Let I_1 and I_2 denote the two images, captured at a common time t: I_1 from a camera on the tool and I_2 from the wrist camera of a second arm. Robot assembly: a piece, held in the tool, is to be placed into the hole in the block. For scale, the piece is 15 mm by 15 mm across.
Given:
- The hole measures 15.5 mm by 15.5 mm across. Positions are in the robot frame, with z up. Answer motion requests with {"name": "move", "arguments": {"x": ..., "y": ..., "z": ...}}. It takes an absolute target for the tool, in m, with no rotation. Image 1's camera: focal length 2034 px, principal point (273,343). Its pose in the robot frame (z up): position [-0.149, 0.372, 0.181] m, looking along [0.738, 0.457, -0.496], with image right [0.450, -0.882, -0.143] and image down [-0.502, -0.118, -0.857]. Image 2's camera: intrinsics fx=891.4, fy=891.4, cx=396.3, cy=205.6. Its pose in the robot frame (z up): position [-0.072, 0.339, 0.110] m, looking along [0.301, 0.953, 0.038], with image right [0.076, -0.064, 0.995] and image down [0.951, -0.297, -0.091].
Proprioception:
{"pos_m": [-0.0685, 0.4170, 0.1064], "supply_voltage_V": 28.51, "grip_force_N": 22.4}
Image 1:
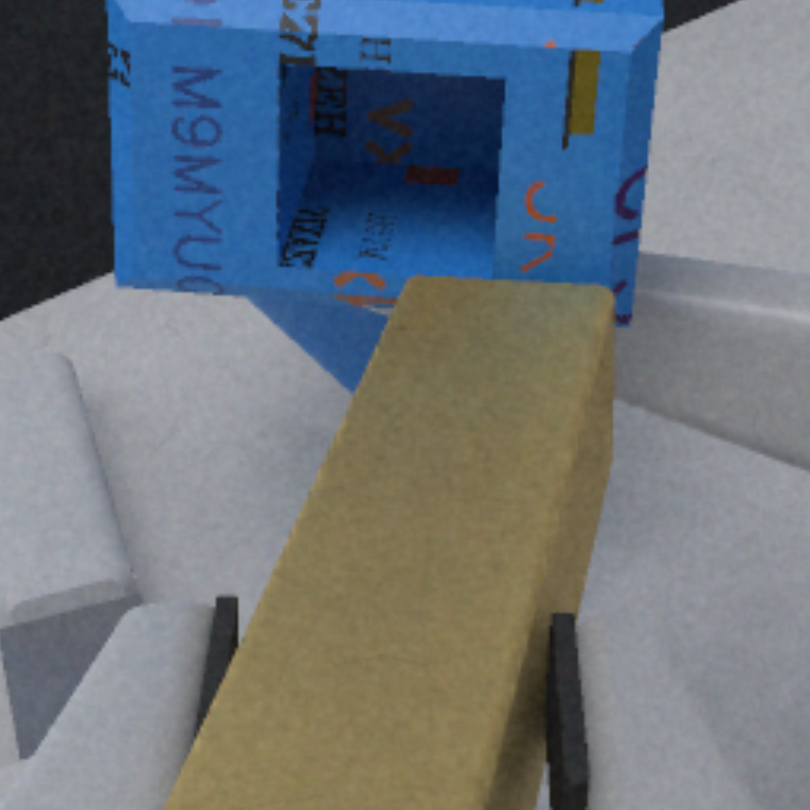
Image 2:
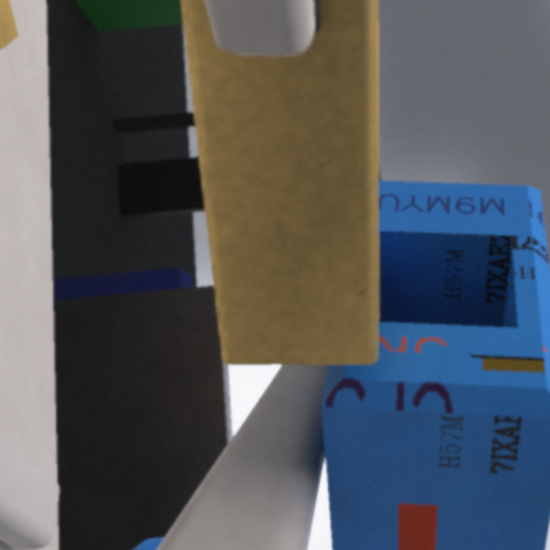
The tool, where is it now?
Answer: [-0.0685, 0.4170, 0.1064]
